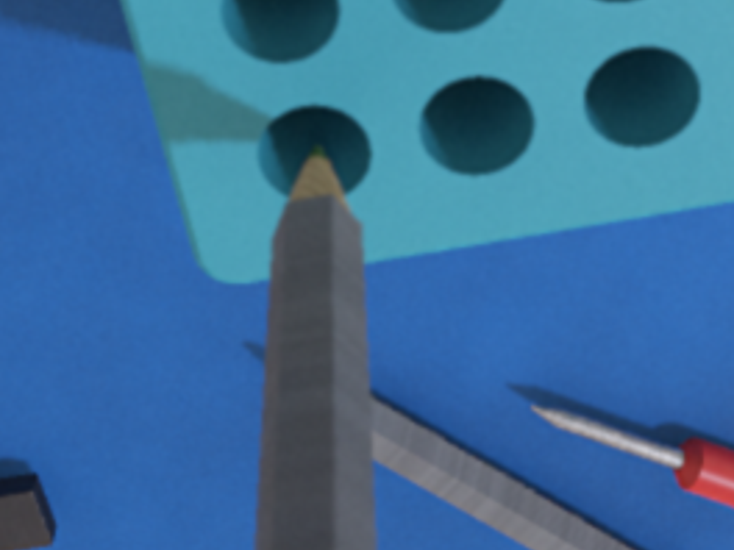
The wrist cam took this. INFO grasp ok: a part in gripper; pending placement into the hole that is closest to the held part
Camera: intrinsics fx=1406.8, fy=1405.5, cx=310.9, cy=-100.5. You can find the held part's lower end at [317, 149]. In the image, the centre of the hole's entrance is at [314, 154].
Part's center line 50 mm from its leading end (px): [315, 505]
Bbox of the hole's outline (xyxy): [257, 104, 372, 203]
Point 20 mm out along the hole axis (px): [314, 267]
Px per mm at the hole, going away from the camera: 7.8
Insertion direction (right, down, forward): [0.00, -0.38, 0.93]
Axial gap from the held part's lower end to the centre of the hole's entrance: 1 mm
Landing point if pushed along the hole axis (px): [317, 142]
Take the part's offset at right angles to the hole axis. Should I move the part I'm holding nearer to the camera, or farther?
I should move it farther.
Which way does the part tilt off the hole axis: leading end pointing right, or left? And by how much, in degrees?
0°
